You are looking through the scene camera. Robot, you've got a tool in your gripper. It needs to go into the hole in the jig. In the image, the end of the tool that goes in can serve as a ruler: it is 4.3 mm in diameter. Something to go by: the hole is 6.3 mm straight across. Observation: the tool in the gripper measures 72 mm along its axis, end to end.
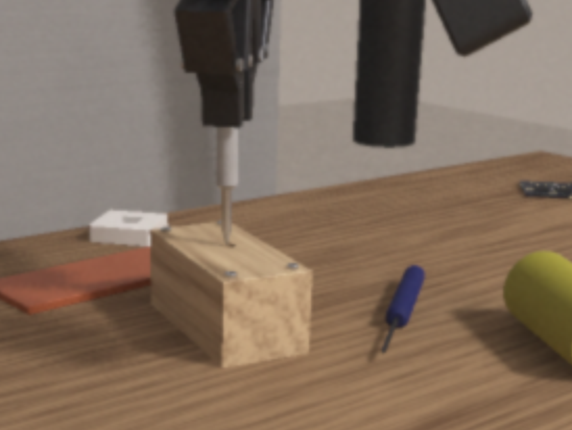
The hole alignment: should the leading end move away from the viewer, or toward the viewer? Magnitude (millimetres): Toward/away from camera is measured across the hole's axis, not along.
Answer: Can't tell exactly from this view: somewhere between 2.0 mm toward and 11.0 mm away. A closer look or another angle would help.
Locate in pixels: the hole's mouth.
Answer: (227, 245)
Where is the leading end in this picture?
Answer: (226, 245)
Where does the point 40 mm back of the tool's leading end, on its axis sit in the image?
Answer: (227, 146)
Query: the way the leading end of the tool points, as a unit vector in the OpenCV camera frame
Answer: [-0.01, 0.92, 0.40]
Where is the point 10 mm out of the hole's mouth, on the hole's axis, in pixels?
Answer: (228, 221)
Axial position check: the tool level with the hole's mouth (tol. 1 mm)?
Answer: Yes
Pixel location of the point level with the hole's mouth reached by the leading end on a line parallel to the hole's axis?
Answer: (226, 245)
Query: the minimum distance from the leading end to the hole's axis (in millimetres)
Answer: 0.6 mm
